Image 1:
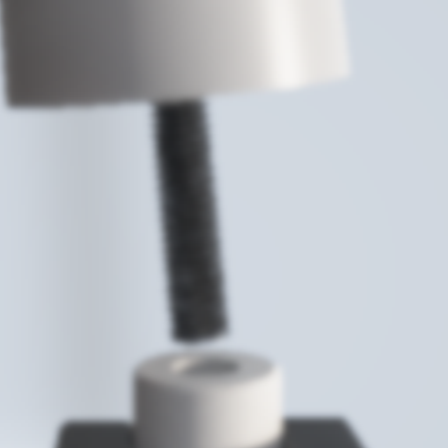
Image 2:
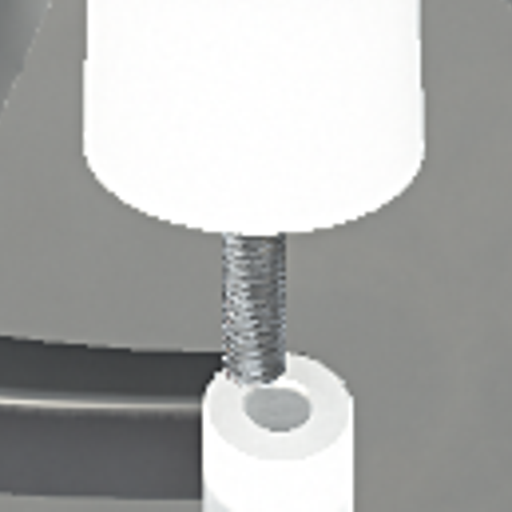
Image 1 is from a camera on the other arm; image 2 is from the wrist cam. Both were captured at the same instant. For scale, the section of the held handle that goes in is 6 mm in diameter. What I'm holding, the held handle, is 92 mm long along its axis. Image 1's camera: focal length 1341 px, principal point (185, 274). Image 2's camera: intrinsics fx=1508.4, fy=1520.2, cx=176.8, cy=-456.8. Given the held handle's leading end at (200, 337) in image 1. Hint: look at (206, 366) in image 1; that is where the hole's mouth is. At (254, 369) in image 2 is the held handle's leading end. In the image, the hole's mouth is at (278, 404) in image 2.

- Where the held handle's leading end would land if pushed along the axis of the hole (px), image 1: (200, 373)
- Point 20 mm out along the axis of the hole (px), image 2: (276, 216)
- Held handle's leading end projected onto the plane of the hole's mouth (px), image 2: (254, 400)

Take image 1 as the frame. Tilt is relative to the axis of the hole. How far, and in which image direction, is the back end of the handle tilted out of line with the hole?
5° to the left

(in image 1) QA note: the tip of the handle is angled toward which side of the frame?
Right
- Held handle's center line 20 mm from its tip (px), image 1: (180, 124)
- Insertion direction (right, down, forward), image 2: [0.02, 0.98, 0.22]

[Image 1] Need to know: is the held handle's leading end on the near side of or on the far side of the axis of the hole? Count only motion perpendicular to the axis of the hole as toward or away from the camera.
Near side

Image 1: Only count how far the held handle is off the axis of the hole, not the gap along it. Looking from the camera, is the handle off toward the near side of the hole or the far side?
Near side
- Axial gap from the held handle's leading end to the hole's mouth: 0.35 cm
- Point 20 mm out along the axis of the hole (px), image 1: (205, 159)
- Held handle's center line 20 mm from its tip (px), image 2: (253, 168)
